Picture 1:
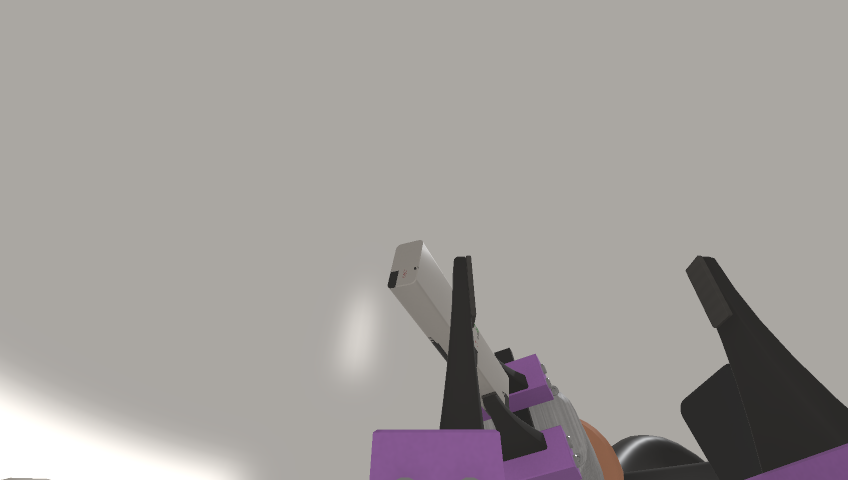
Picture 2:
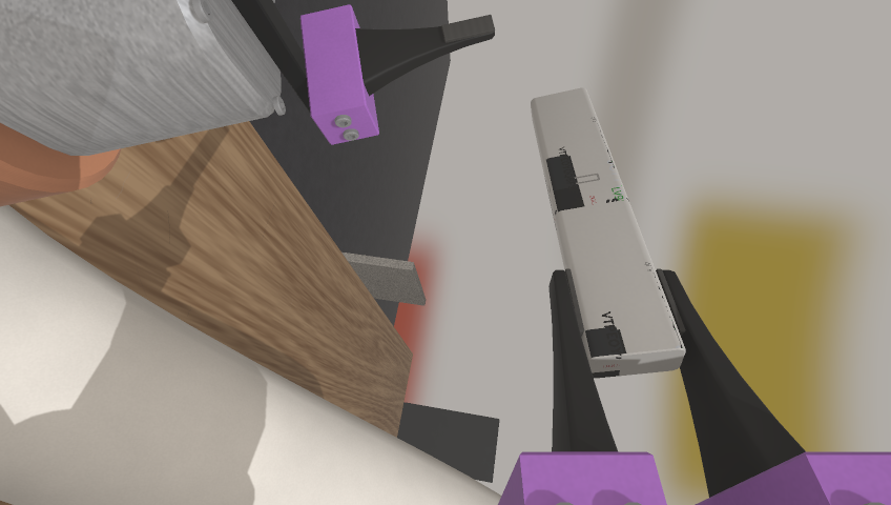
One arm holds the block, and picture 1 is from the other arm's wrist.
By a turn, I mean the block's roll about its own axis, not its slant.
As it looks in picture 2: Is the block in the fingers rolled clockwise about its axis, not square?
No
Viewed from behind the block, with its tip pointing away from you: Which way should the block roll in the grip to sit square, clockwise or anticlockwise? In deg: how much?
14.0° clockwise
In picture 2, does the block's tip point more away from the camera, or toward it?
Away
